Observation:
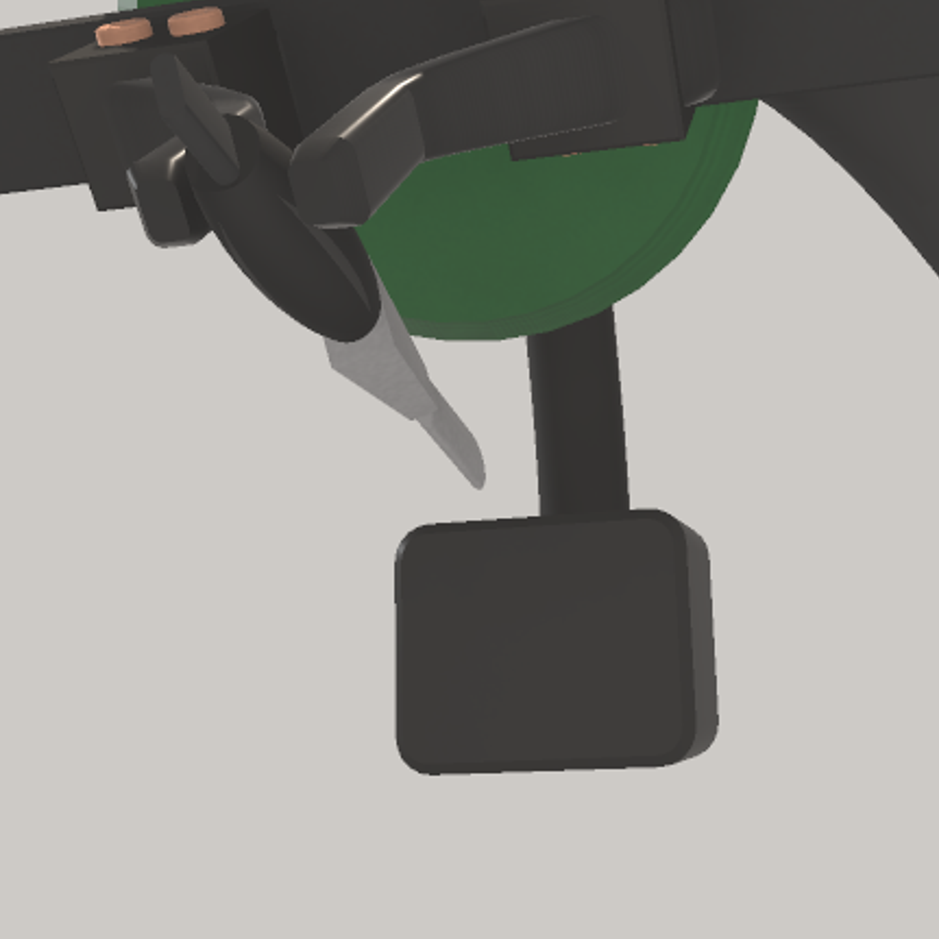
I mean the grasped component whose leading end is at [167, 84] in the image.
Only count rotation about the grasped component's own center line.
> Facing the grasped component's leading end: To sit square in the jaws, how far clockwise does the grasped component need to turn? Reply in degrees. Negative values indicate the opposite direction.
+19
